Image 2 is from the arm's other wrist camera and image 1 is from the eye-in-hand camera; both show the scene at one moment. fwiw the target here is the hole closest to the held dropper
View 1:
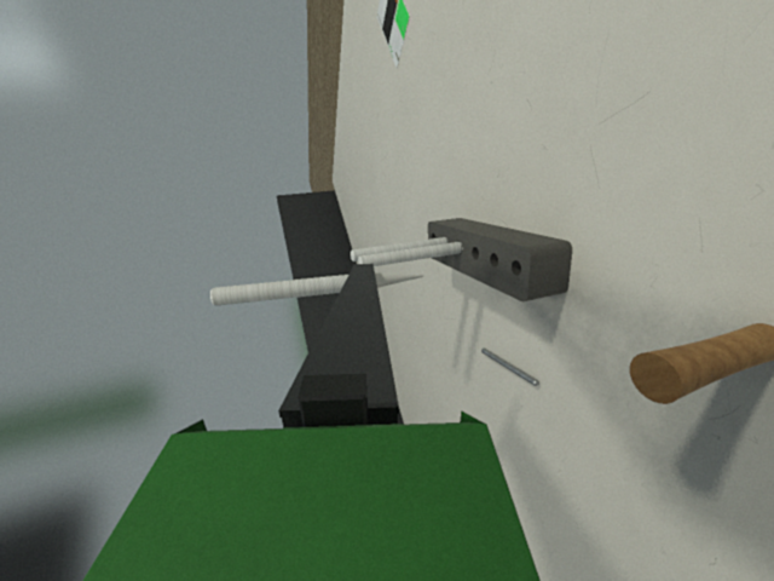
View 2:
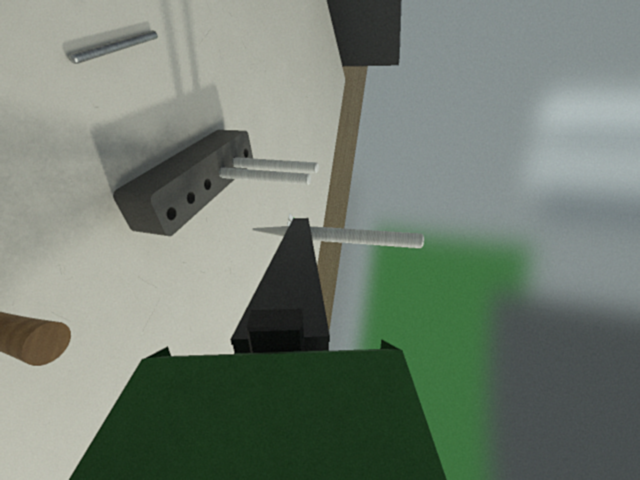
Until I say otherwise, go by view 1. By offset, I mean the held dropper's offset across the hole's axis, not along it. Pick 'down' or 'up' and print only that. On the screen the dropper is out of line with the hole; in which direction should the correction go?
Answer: down
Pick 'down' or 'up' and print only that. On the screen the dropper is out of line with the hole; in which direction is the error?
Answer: up
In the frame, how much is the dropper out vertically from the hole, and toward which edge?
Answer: 4.8 mm, toward the top edge
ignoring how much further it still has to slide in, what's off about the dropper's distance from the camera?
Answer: it's too close
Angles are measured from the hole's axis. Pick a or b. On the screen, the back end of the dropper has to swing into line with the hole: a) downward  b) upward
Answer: a
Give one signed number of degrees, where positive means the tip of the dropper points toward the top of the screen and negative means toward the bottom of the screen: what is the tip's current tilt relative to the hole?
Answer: -3.7
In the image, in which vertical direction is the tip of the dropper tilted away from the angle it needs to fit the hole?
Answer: Down
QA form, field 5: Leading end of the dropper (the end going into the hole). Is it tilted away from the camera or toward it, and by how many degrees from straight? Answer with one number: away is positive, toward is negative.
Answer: -6.1°
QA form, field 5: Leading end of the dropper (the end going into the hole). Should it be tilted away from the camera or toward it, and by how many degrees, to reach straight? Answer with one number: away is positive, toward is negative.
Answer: 6.1°
